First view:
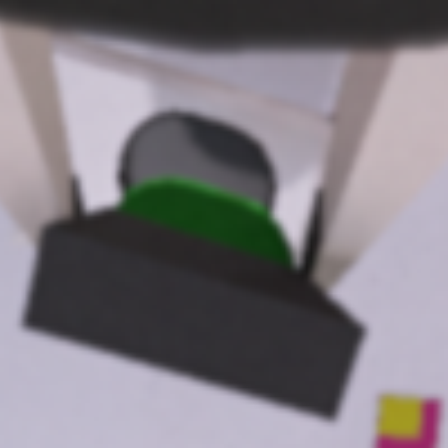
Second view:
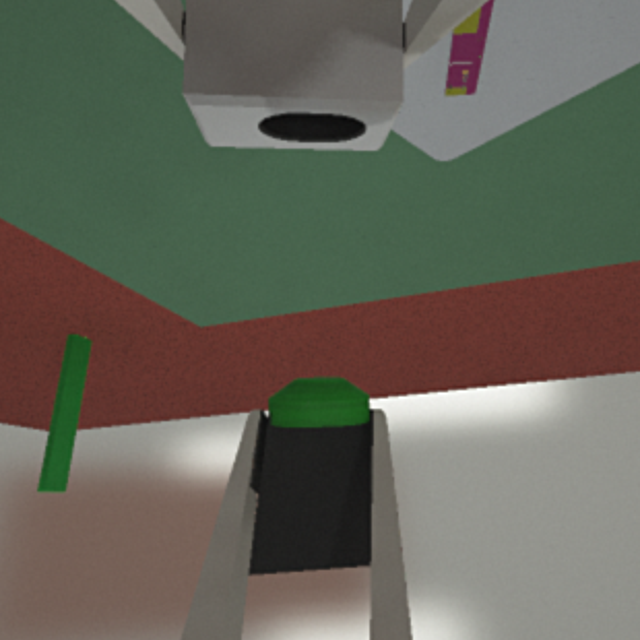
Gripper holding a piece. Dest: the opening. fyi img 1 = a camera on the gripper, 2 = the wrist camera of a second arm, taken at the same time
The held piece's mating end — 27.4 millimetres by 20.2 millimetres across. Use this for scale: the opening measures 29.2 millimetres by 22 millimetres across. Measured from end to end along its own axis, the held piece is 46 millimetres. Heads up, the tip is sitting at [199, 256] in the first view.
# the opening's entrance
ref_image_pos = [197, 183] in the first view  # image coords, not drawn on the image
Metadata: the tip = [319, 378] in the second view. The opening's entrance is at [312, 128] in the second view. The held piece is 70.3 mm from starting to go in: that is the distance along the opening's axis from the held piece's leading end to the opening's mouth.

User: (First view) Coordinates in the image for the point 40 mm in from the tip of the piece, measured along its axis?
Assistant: [196, 316]
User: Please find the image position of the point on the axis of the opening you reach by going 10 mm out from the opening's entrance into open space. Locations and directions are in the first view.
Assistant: [196, 191]
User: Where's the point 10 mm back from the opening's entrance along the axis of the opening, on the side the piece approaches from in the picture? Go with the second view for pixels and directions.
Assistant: [312, 162]
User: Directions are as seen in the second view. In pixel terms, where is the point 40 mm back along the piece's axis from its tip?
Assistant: [320, 536]
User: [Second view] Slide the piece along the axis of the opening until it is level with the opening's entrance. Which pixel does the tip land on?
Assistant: [319, 129]
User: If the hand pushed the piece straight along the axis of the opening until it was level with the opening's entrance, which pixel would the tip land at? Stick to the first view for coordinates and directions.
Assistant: [207, 187]
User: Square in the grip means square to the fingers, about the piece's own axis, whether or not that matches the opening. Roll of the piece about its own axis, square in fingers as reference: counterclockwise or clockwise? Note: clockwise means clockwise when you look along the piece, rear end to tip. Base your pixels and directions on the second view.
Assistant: Clockwise
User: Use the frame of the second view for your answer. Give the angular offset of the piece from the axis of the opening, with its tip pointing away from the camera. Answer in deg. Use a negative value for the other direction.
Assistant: 1.2
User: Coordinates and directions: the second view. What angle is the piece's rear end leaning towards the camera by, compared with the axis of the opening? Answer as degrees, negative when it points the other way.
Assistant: 1.2
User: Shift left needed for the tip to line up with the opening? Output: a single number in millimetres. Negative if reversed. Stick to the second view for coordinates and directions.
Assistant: 2.0
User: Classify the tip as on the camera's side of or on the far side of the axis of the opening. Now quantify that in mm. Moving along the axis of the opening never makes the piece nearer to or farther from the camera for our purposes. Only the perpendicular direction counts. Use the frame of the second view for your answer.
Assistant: Far side, 0.2 mm
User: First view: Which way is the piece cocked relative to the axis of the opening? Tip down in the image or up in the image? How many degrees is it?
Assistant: Down, 1.0°
